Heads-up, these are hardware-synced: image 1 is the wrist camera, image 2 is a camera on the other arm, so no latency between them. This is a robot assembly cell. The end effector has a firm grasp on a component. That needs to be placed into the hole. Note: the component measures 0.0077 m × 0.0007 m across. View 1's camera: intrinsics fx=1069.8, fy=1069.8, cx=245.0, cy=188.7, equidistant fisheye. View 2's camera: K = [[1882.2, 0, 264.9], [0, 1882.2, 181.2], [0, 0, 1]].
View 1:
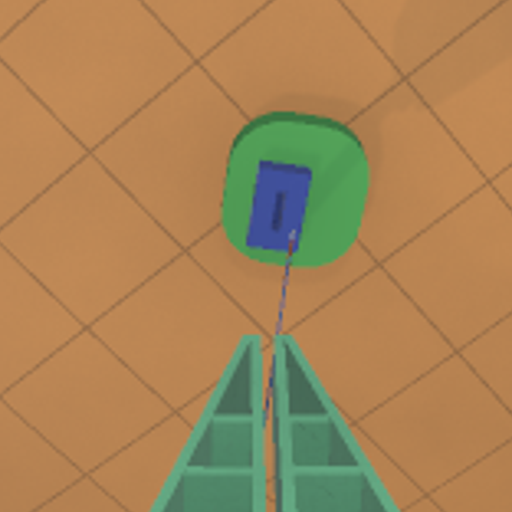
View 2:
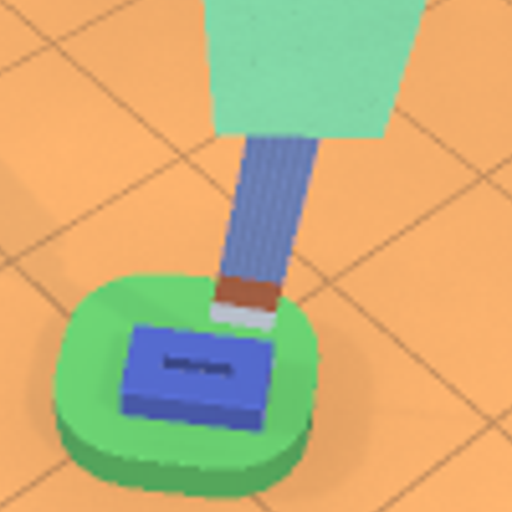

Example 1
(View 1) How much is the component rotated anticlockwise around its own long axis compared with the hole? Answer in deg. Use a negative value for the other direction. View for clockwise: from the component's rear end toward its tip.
+1
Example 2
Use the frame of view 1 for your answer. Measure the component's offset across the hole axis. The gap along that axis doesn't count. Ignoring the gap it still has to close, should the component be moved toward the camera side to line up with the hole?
Yes
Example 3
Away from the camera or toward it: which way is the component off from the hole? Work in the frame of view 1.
away
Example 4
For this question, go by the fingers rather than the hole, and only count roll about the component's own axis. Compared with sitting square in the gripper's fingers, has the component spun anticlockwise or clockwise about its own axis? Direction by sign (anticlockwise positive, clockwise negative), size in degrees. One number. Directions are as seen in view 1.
-7
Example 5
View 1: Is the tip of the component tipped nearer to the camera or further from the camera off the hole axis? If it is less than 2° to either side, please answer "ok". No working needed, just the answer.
nearer
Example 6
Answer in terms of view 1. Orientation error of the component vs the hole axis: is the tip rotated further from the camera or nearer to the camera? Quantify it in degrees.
nearer, 5°
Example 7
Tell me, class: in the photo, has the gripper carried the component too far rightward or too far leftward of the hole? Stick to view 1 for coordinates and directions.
It has carried it too far rightward.
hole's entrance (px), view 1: [278, 212]
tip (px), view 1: [290, 245]
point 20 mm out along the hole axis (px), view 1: [281, 255]
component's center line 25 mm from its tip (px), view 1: [280, 315]
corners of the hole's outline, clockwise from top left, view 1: [278, 192], [286, 193], [279, 231], [271, 230]
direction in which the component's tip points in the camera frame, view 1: [0.11, -0.47, 0.88]
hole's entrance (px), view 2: [198, 364]
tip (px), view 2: [240, 323]
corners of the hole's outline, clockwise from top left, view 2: [164, 355], [234, 363], [232, 374], [162, 365]
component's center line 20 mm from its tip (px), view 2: [262, 229]
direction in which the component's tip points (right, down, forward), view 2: [-0.13, 0.59, 0.80]
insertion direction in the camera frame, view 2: [-0.04, 0.68, 0.73]
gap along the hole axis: 5.2 mm
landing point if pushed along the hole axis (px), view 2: [239, 349]
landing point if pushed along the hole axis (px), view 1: [289, 234]
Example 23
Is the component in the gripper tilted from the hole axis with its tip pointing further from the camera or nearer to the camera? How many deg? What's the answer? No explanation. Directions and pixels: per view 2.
further, 6°
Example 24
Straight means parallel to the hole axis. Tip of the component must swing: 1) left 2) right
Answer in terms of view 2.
2
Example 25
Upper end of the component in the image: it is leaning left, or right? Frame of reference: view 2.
right
